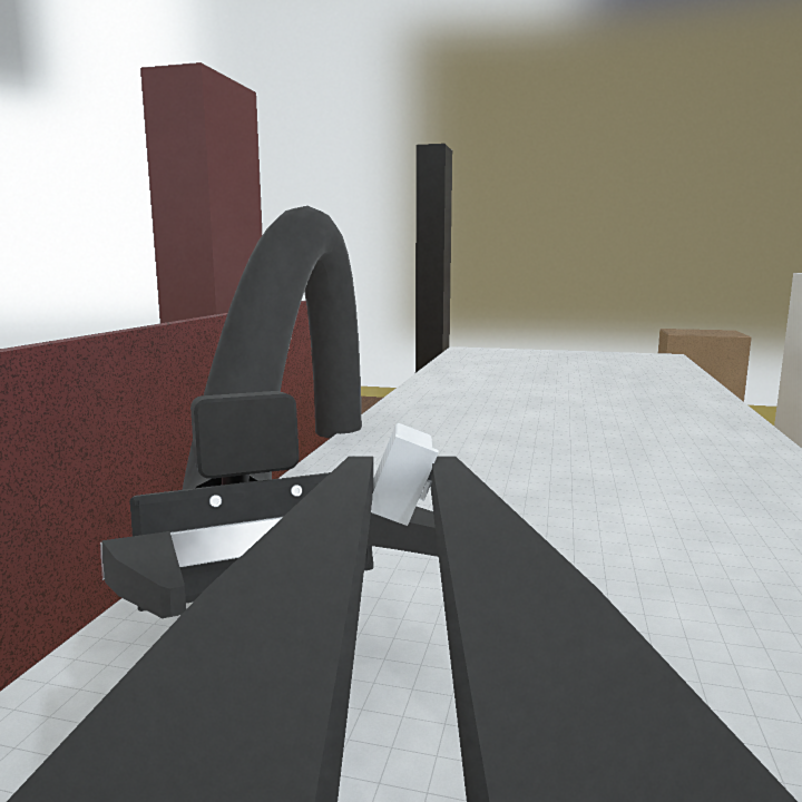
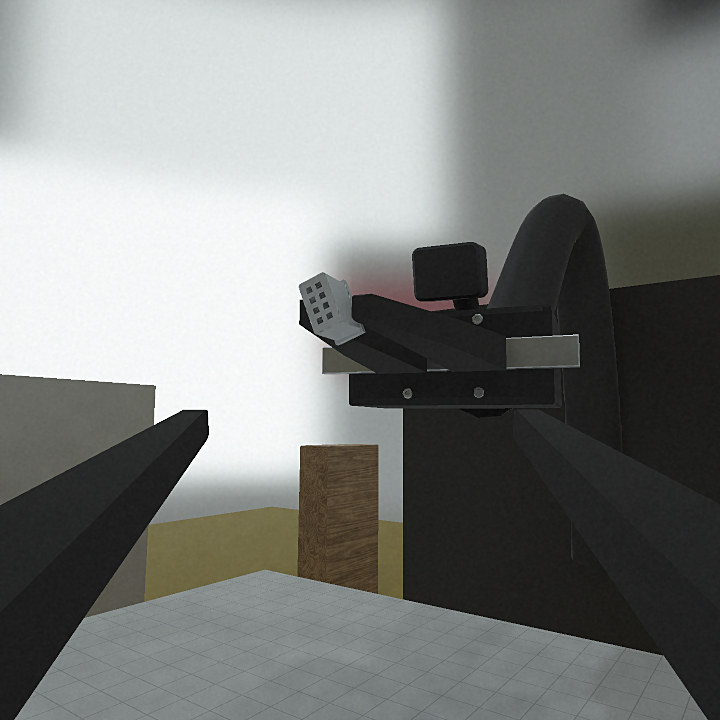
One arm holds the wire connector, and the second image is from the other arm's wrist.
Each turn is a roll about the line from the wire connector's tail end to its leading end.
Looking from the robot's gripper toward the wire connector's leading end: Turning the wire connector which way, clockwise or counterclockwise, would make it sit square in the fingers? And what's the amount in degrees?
22° counterclockwise

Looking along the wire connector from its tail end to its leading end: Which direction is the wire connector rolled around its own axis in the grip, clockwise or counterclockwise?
clockwise

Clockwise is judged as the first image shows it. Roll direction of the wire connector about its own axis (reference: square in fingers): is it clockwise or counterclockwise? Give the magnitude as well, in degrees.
22° clockwise

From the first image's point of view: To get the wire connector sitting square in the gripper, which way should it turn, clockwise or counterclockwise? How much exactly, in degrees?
22° counterclockwise
